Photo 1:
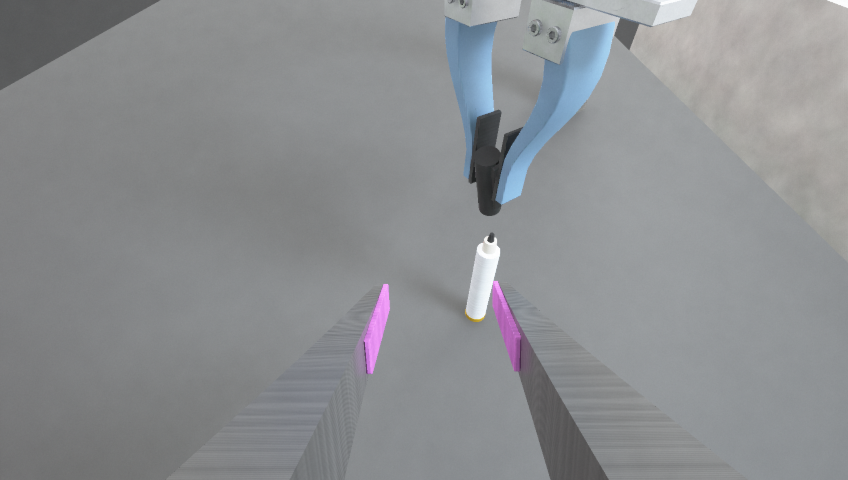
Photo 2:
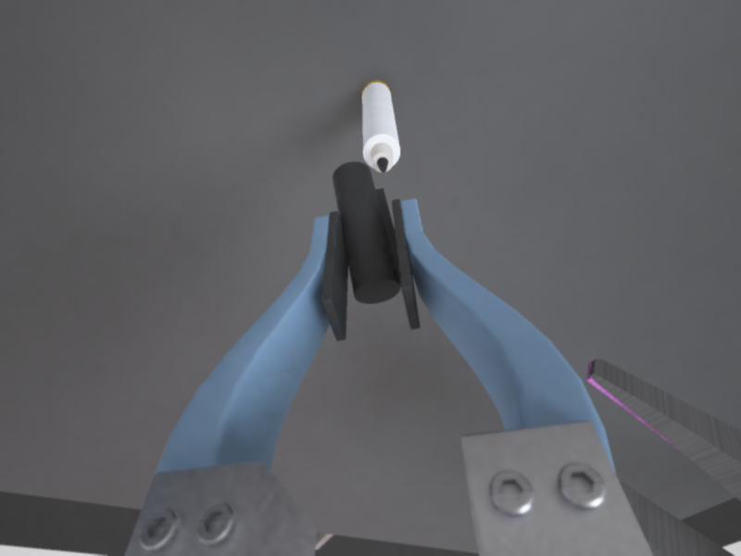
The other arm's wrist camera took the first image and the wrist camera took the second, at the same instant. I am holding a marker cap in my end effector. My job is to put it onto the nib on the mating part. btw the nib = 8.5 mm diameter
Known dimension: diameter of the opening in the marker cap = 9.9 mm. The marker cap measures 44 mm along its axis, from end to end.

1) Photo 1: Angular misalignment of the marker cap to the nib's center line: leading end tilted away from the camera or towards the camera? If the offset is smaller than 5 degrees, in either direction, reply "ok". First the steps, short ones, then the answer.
If it were straight, the marker cap would be seen about 51° from end-on
It's seen about 34° from end-on
Its back end leans 51 - 34 = 17° towards the camera, so its leading end points away from the camera
=> Away
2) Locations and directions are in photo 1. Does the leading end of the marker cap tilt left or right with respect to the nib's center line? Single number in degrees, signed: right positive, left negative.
7
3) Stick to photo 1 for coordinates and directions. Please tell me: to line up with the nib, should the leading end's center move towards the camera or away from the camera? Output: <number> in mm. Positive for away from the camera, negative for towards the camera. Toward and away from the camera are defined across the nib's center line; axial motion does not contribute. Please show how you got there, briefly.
Photo 1: leading end at [489, 207], nib at [492, 234]
Photo 2: leading end at [351, 176], nib at [383, 169]
Let g be the gap along the axis, d the offset away from photo 1's camera, and s the offset to the right in photo 1
s ≈ -4.3 mm
In photo 1 it looks 15.0 mm out along the axis: 0.73 g + 0.68 d + 0.01 s = 15.0
In photo 2 it looks 1.1 mm out along the axis: 0.44 g - 0.63 d - 0.64 s = 1.1
Solving: g = 11.0 mm, d = 10.3 mm
=> -10.3
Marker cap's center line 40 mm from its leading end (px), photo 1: [487, 161]
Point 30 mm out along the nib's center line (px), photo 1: [500, 192]
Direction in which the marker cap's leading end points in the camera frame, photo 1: [0.17, 0.48, 0.86]
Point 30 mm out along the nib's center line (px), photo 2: [387, 215]
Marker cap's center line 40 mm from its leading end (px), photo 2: [374, 278]
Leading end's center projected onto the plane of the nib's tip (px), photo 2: [352, 161]
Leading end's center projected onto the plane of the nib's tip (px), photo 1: [487, 221]
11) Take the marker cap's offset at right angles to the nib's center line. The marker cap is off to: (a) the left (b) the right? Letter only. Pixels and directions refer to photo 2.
a
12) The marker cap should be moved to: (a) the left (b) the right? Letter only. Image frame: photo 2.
b
